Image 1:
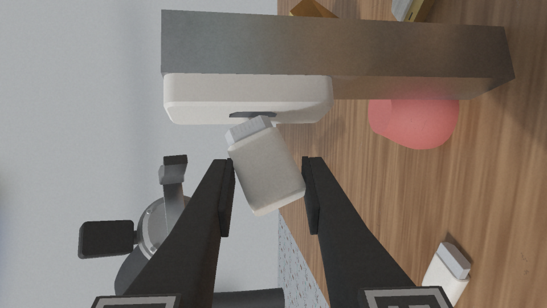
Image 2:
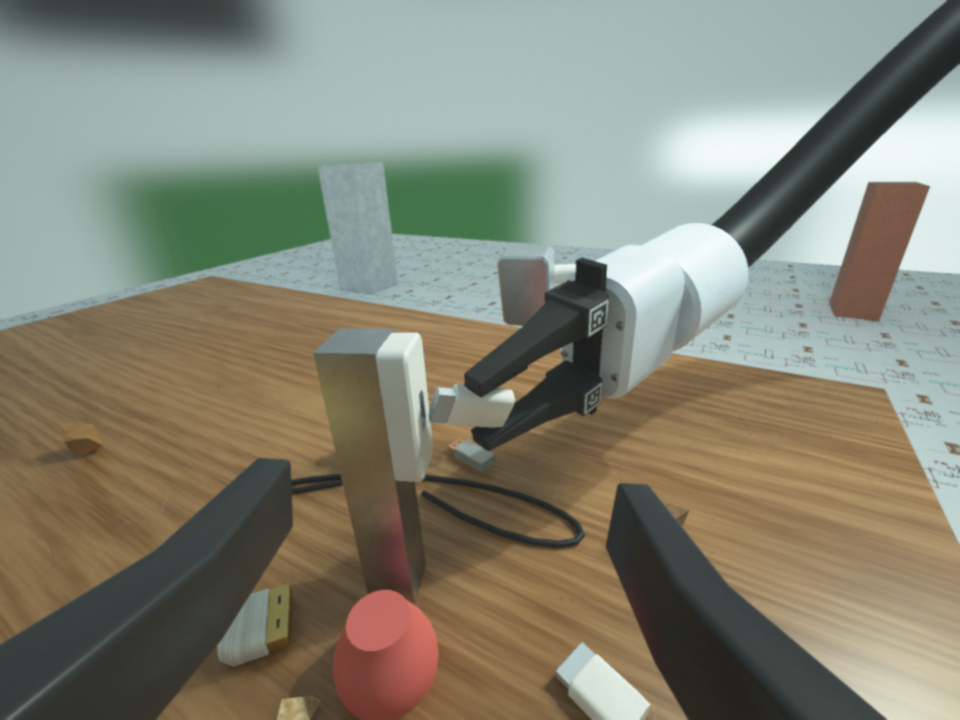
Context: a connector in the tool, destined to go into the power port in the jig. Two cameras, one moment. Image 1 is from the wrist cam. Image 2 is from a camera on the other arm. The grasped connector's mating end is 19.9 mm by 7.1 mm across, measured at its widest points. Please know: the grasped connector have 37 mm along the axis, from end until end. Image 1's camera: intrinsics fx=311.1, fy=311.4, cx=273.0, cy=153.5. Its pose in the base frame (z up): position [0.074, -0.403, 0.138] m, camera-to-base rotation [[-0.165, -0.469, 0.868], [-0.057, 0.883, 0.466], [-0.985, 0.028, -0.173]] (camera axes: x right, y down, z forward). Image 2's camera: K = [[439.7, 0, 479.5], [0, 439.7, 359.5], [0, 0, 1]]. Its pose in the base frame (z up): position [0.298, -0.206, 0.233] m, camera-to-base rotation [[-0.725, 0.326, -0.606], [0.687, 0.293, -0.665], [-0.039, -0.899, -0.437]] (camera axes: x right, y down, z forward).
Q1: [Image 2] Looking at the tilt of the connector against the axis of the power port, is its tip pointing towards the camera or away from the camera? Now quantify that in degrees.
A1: towards, 27°
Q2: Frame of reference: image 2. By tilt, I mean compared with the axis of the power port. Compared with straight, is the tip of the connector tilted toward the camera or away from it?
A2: The tip is tilted 27° toward the camera.
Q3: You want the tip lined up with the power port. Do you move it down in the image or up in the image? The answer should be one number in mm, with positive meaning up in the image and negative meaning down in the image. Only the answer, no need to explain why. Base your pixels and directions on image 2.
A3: -3.0
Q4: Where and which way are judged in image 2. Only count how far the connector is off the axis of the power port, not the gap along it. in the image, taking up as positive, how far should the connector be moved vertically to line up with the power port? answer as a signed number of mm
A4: -3.0 mm
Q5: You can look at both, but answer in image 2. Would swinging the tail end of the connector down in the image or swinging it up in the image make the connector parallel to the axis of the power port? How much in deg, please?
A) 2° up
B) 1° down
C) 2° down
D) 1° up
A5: A
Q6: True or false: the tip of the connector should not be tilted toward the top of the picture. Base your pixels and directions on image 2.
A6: True
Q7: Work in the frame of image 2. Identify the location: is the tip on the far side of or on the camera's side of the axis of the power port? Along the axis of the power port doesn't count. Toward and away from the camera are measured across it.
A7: camera's side
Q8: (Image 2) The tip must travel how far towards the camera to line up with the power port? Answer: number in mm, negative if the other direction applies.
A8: -1.3
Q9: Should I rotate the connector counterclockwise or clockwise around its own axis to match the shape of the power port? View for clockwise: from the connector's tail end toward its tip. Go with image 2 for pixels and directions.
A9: clockwise
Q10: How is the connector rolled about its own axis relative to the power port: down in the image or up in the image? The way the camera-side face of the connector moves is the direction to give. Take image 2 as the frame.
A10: down
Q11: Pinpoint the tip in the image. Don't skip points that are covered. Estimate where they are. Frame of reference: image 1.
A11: (246, 126)
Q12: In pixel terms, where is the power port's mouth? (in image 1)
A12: (253, 114)
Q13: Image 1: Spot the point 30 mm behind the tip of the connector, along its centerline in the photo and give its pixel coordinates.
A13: (273, 186)
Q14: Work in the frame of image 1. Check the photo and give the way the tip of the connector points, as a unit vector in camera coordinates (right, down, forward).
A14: [-0.38, -0.79, 0.47]
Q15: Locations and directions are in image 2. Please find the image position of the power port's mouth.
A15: (422, 409)
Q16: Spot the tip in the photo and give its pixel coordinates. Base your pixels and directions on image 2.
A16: (433, 403)
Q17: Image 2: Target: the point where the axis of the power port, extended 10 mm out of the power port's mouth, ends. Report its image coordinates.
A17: (443, 409)
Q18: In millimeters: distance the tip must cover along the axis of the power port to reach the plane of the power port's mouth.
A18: 5.3 mm
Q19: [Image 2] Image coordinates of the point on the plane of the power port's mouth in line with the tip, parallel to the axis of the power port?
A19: (422, 402)
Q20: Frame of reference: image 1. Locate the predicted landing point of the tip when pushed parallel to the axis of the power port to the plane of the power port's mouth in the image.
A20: (245, 114)
